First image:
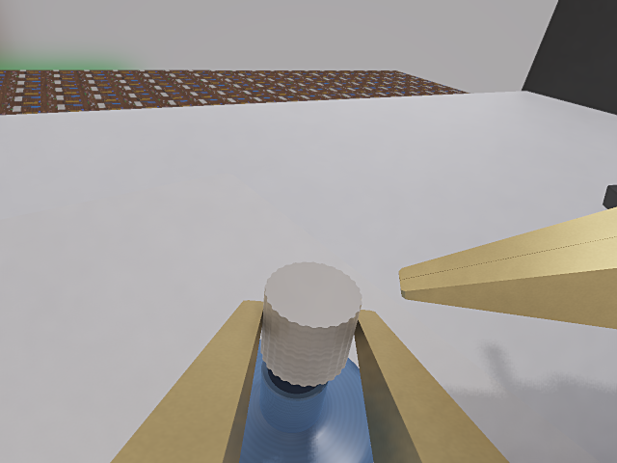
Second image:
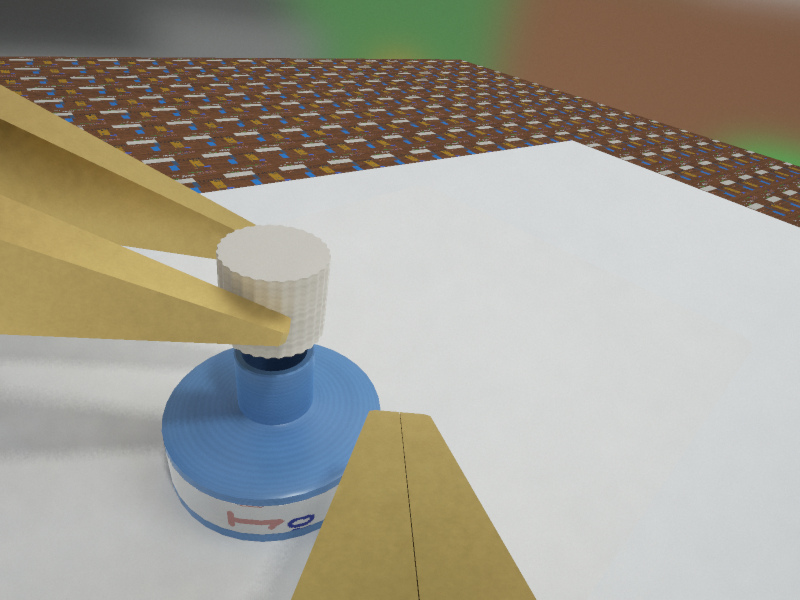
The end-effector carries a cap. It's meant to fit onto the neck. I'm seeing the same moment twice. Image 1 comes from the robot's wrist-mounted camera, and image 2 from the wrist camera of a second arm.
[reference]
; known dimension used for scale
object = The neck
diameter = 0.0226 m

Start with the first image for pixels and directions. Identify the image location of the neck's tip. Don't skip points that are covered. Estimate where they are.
(295, 367)

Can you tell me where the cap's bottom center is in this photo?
(304, 347)

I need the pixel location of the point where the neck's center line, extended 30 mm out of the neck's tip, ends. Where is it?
(304, 301)

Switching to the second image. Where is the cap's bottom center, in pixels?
(273, 324)

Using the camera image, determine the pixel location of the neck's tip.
(274, 349)

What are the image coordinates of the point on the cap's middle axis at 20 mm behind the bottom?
(274, 261)

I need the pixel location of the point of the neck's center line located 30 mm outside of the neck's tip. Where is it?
(272, 258)

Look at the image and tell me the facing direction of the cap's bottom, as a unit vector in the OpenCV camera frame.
[-0.16, 0.80, 0.58]

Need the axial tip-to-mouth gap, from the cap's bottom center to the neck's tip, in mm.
10.3 mm

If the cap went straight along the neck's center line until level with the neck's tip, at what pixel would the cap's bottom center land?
(274, 353)

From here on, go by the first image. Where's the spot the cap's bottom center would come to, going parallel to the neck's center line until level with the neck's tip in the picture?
(301, 367)

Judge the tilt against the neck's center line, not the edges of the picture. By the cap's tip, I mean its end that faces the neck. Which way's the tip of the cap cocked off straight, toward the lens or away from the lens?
Toward

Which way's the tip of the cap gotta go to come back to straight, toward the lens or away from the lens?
Away

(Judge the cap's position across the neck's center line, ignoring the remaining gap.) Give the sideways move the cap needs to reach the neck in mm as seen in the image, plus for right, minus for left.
-1.8 mm

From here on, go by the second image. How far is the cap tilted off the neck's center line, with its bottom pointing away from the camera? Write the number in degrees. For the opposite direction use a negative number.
1.2

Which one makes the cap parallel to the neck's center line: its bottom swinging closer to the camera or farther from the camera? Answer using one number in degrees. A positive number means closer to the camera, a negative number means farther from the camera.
1.2
